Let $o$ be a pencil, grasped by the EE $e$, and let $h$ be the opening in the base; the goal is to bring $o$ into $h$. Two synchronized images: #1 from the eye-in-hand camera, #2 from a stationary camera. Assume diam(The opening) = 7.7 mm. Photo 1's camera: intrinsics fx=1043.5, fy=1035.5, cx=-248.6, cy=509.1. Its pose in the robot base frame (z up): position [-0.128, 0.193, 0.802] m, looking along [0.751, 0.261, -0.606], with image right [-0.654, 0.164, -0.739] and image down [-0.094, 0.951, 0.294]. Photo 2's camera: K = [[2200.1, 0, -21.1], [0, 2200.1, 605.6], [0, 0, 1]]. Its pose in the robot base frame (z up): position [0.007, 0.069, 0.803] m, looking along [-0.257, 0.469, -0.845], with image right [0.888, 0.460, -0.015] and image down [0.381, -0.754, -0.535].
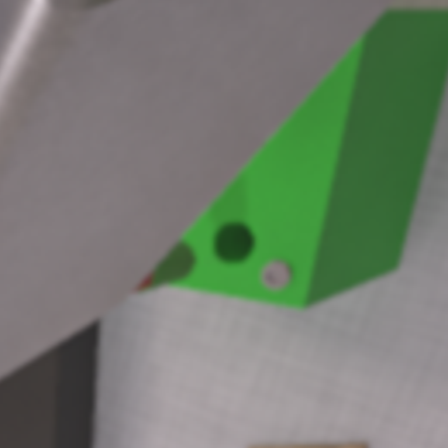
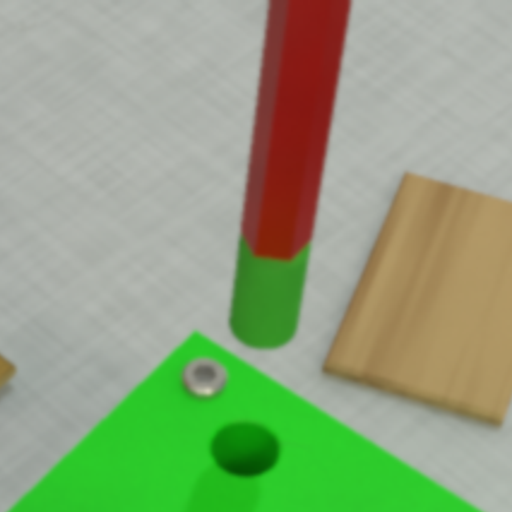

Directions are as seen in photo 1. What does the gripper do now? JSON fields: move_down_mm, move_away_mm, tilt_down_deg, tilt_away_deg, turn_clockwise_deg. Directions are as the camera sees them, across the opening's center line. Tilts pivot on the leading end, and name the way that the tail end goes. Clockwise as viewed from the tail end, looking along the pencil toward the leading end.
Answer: {"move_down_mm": 0.0, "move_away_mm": 0.0, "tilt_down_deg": 0, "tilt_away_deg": 0, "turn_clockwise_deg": 0}
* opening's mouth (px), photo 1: [233, 243]
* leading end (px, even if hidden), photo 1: [178, 259]
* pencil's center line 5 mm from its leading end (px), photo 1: [163, 264]
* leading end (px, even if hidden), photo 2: [262, 329]
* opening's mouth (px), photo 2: [245, 447]
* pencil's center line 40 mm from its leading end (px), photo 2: [304, 38]
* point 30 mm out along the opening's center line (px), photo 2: [271, 268]
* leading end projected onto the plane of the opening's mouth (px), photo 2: [245, 447]
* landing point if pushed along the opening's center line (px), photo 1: [233, 243]
